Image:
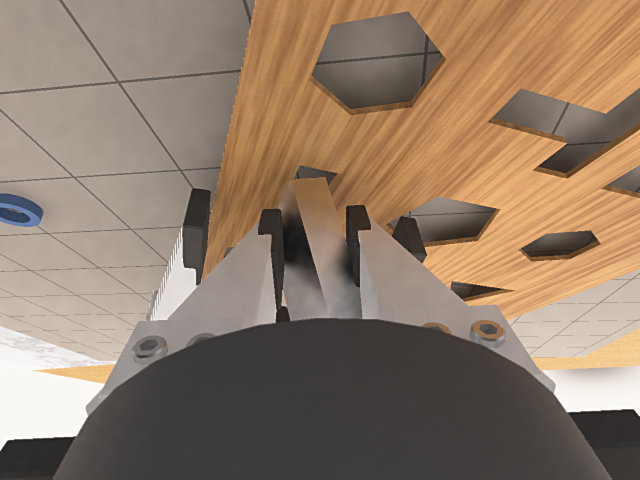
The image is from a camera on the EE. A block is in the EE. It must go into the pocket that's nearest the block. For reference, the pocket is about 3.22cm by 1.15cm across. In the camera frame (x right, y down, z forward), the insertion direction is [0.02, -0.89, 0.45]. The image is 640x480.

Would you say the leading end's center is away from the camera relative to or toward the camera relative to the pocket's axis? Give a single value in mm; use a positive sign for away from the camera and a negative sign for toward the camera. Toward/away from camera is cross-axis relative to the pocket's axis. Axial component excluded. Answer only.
-4

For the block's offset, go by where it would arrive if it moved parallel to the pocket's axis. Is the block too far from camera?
No

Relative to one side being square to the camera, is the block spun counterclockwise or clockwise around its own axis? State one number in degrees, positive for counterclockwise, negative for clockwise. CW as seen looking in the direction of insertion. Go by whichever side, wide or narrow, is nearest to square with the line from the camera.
-22

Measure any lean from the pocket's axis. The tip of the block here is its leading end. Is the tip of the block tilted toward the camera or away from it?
toward

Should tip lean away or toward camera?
away

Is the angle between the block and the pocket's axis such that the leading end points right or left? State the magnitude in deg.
left, 17°

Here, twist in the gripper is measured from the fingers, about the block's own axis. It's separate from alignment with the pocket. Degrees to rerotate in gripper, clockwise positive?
-18°

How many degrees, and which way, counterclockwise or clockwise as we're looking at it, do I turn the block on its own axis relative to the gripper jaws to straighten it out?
18 degrees counterclockwise

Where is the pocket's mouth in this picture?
[303, 199]

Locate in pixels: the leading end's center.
[294, 205]

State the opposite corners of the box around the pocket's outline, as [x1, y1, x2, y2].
[274, 168, 337, 225]

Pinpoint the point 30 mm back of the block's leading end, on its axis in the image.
[320, 297]

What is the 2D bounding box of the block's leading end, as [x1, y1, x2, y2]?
[267, 176, 325, 230]

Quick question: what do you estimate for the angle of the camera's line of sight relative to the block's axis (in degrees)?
64°

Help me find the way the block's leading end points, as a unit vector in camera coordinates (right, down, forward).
[-0.27, -0.90, 0.36]

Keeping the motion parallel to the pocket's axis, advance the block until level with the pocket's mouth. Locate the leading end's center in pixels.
[294, 191]

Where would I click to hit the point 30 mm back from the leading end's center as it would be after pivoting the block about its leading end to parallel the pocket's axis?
[289, 298]
